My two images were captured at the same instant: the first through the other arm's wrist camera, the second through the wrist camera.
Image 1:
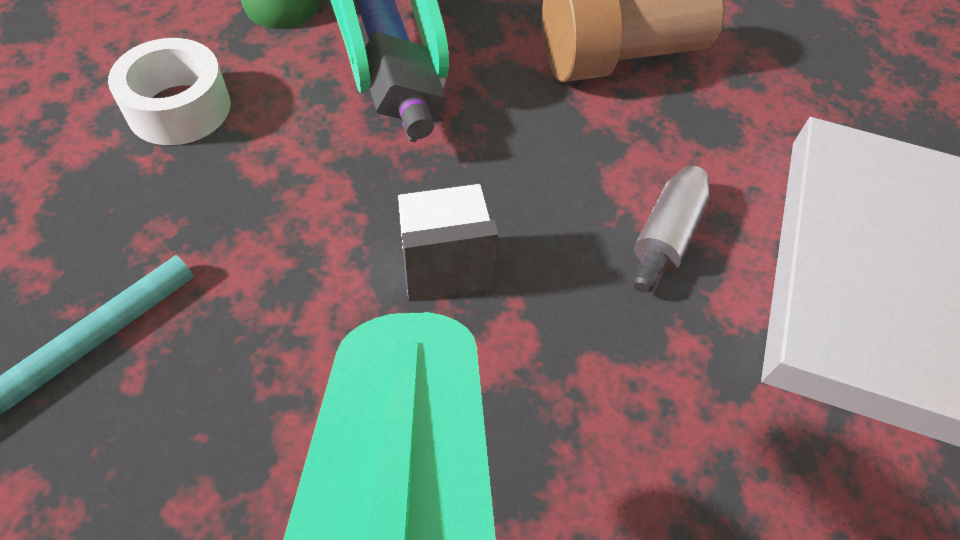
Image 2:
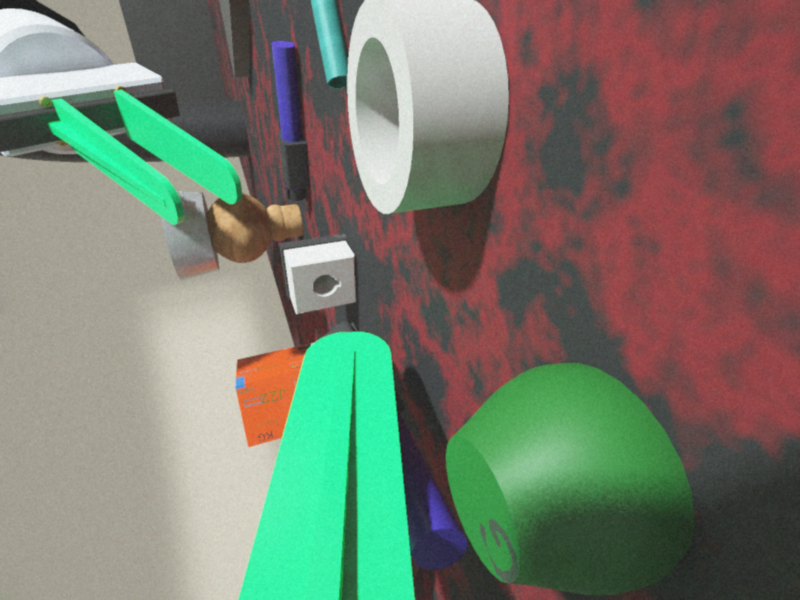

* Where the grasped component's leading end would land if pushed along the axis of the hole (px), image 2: [319, 286]
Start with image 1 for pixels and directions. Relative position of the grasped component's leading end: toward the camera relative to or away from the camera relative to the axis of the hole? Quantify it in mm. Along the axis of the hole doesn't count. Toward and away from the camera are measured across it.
Toward, 1.9 mm
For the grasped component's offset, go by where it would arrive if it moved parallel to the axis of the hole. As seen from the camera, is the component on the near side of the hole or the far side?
near
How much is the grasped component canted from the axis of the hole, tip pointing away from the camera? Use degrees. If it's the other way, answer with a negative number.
1.5
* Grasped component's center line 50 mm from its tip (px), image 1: [378, 9]
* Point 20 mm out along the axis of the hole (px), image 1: [425, 155]
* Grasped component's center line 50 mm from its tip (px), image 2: [402, 467]
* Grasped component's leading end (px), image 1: [420, 129]
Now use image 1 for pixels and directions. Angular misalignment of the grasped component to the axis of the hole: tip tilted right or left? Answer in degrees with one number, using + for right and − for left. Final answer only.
5.0
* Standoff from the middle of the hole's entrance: 27.6 mm
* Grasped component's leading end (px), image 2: [340, 334]
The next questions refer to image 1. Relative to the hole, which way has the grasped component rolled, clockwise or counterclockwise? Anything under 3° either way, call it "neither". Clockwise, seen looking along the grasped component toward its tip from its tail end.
Counterclockwise
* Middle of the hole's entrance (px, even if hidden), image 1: [439, 216]
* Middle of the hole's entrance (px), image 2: [325, 285]
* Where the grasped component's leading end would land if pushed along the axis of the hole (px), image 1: [439, 211]
